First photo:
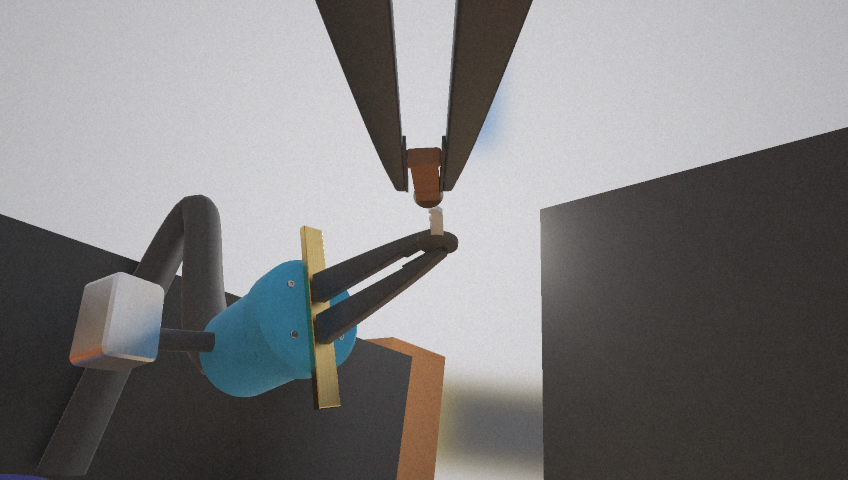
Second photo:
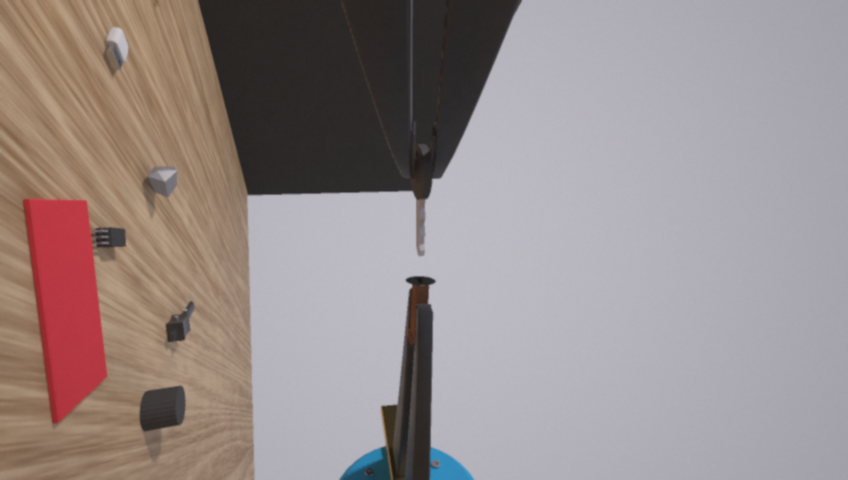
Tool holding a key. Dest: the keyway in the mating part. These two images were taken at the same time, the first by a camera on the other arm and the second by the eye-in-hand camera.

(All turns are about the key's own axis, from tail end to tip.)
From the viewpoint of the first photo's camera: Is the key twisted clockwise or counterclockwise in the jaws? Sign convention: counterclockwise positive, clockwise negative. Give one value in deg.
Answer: -16
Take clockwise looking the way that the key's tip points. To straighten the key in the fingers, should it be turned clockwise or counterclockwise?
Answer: Clockwise
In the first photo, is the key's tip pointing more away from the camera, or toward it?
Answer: Toward
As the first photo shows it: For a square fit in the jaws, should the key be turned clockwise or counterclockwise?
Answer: Counterclockwise
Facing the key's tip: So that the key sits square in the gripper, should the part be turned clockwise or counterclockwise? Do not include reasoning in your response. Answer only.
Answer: Counterclockwise
